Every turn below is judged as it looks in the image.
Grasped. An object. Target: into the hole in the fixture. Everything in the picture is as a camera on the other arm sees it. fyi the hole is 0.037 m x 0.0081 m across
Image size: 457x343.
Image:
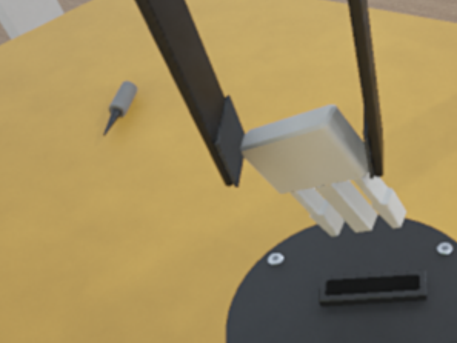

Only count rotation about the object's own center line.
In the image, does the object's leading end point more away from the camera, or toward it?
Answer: Away
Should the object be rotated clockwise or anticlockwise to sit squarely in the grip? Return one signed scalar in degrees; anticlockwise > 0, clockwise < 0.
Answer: 21
